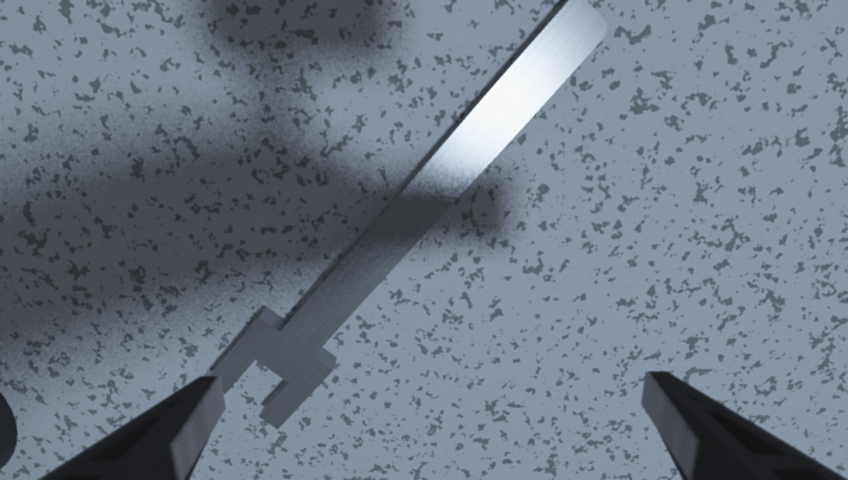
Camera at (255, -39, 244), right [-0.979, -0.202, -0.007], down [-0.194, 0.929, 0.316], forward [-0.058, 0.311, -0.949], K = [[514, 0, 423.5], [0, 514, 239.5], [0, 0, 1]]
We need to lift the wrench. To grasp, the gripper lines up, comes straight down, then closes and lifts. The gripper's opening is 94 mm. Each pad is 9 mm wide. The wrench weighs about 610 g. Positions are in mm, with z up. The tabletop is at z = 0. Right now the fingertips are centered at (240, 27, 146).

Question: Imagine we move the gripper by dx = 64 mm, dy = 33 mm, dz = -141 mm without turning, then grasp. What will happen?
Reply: A finger hits the wrench on the way in.

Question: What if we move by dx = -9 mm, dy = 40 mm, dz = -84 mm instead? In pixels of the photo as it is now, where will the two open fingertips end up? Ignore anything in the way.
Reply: (315, 354) and (548, 351)

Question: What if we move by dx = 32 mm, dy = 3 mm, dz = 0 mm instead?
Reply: (79, 379) and (500, 374)

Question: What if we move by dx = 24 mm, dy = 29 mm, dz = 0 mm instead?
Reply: (112, 473) and (504, 470)
